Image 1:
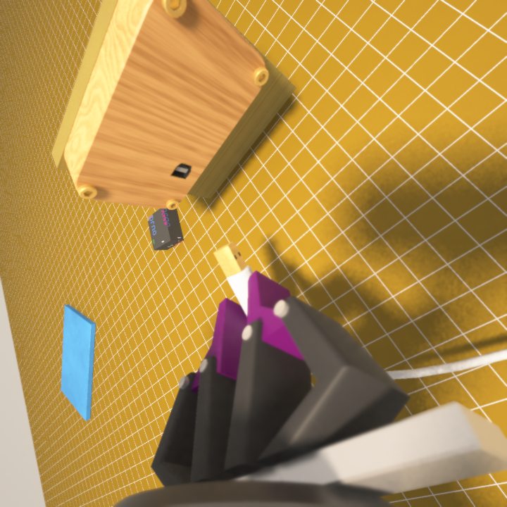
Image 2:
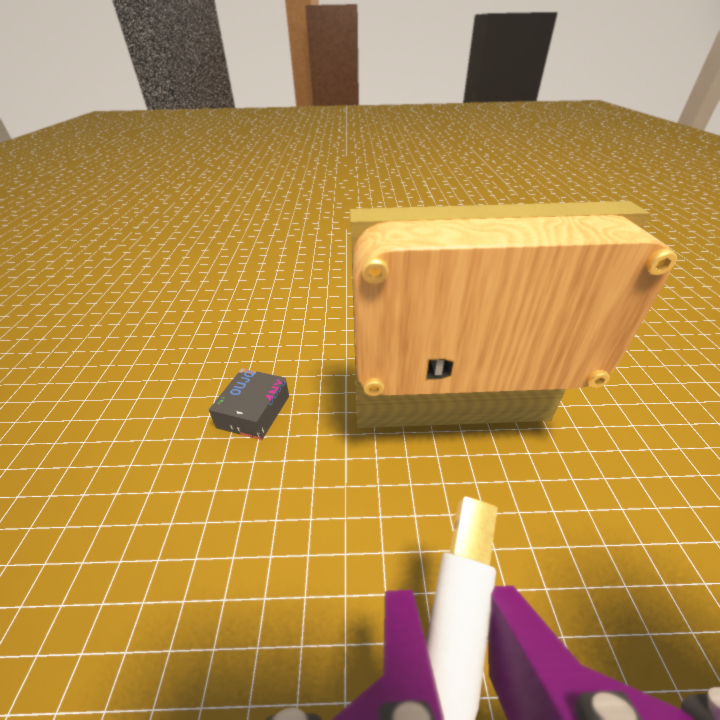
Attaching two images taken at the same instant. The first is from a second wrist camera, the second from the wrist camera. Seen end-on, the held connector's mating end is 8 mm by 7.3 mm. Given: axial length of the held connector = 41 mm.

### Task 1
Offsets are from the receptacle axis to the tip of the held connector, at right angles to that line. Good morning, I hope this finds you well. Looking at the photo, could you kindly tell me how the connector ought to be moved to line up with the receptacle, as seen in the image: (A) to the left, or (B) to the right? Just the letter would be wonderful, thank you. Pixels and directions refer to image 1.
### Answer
B
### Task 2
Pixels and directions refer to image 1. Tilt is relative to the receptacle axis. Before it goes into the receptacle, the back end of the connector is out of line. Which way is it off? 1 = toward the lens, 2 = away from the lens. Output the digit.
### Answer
2
